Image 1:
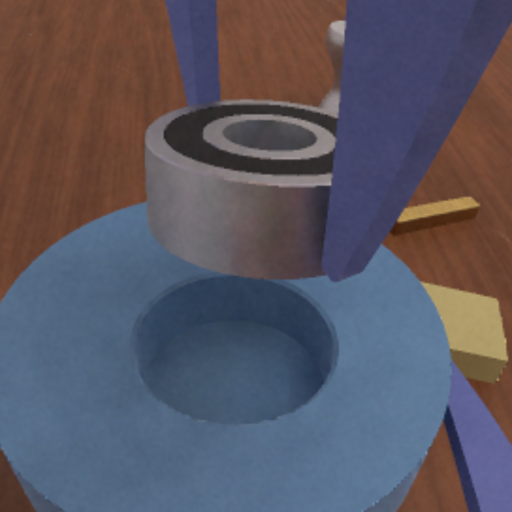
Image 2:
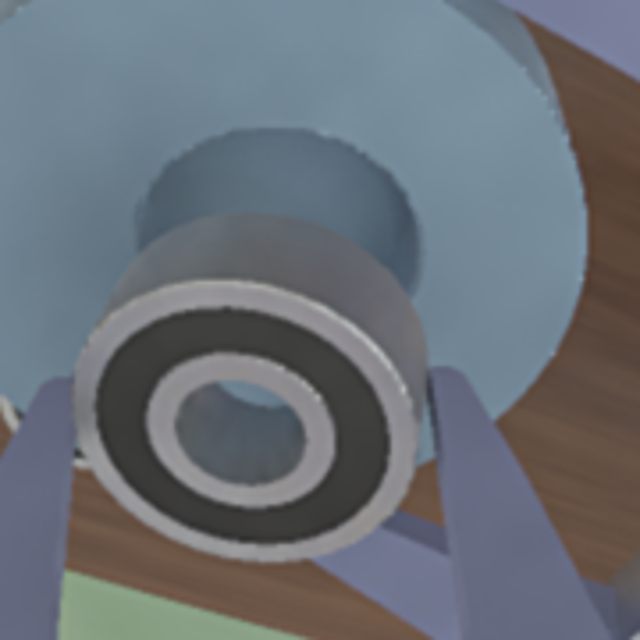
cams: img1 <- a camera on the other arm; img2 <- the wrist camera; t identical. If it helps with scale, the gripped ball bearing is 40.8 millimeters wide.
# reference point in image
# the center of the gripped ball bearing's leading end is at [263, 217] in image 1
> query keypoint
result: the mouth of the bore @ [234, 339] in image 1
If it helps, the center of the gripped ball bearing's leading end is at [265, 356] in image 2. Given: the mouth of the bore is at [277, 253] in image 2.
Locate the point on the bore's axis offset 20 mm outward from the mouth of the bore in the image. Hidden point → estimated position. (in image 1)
[235, 266]
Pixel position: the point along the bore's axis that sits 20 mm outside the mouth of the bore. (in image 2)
[269, 341]
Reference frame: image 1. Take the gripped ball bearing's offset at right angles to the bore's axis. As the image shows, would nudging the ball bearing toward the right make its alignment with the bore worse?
Yes
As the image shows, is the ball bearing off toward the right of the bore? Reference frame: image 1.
Yes
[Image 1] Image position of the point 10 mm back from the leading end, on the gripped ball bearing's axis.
[267, 165]
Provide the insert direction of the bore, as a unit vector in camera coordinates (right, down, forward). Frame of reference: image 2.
[0.09, -0.74, 0.67]
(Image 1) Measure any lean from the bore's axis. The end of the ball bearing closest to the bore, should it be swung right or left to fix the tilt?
It should be swung right.
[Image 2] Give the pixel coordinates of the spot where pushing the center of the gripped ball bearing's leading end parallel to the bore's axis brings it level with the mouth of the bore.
[277, 222]
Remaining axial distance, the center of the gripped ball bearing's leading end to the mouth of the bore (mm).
29.5 mm
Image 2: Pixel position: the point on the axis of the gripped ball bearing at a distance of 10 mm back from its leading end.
[249, 404]
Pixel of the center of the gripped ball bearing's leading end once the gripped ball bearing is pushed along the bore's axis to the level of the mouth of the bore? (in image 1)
[258, 330]
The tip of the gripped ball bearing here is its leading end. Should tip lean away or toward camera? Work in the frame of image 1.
away
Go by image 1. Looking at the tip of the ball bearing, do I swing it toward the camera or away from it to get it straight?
Away
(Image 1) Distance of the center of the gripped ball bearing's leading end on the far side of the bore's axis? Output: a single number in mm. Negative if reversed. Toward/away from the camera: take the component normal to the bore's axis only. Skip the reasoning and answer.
2.7
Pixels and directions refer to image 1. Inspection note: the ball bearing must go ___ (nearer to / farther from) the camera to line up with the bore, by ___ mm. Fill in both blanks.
Nearer to, 2.7 mm
